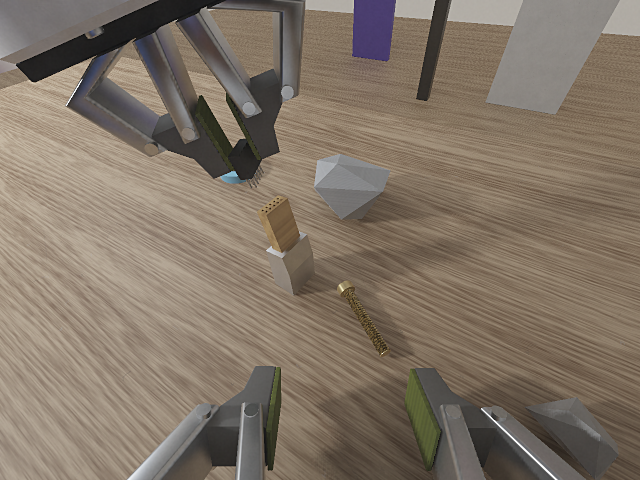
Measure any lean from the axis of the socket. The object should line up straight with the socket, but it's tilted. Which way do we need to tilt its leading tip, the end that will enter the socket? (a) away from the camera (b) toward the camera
b
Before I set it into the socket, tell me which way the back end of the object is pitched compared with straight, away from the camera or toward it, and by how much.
Toward the camera by 6°
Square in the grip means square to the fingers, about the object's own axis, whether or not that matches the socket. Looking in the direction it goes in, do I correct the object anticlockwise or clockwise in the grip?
anticlockwise
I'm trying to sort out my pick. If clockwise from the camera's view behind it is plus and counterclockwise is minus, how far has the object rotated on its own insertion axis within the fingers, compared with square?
25°
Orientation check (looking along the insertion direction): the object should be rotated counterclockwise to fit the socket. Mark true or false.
False
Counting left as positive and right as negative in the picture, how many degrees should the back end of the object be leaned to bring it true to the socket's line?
-7°
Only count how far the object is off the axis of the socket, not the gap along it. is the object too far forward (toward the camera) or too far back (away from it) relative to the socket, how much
too far back, 8 mm
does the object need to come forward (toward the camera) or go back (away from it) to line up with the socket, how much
forward, 8 mm
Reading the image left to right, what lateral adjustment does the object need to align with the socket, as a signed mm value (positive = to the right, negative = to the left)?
+2 mm
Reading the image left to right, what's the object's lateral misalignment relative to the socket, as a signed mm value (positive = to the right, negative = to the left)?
-2 mm
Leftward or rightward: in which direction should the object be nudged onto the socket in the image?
Rightward
